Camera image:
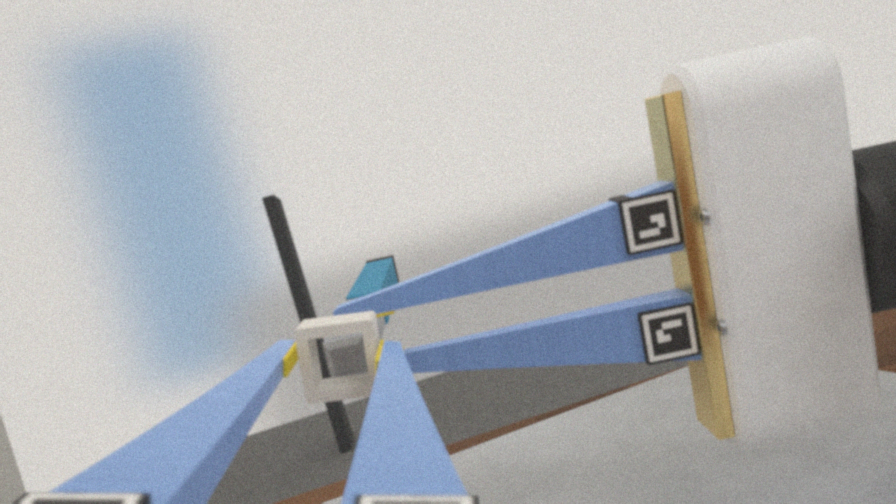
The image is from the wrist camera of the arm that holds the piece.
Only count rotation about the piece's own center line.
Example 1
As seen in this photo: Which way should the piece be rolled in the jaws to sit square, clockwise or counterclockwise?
clockwise

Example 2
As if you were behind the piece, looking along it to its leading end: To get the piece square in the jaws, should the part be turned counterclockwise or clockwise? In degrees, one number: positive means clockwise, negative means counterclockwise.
+8

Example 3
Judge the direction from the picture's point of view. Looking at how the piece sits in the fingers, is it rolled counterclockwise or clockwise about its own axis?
counterclockwise
